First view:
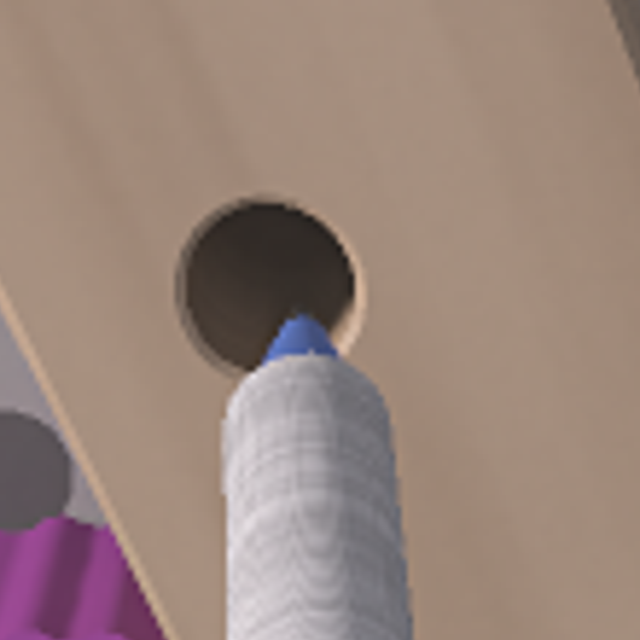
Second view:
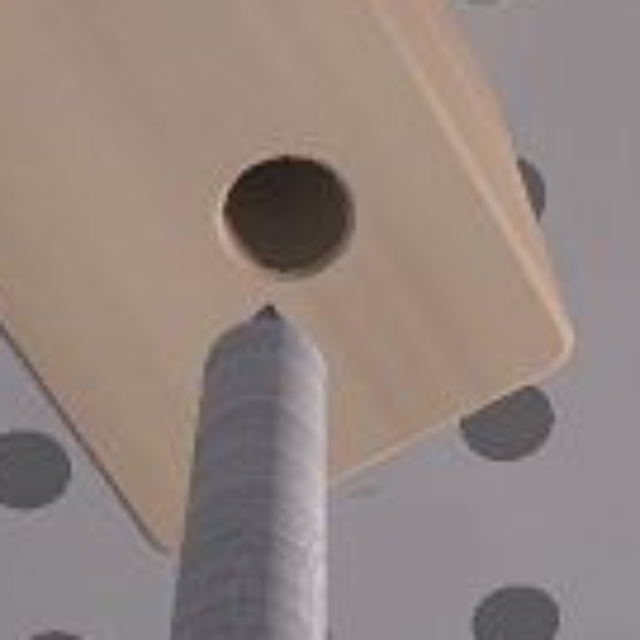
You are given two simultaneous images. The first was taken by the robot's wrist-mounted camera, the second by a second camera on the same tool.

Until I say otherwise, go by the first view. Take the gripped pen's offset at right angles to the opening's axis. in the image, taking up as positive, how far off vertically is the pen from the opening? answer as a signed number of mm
+1.8 mm

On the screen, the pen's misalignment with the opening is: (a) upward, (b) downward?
(a) upward

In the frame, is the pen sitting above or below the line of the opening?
Above

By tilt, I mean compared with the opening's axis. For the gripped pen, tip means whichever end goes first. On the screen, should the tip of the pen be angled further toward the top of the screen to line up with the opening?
No

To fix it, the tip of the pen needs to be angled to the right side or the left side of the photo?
It needs to be angled to the right side.

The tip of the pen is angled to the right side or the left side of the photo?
It is angled to the left side.

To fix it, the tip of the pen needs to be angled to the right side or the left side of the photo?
It needs to be angled to the right side.

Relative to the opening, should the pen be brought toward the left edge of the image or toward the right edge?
It should be brought toward the left edge.

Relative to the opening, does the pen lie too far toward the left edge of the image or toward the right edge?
It lies too far toward the right edge.
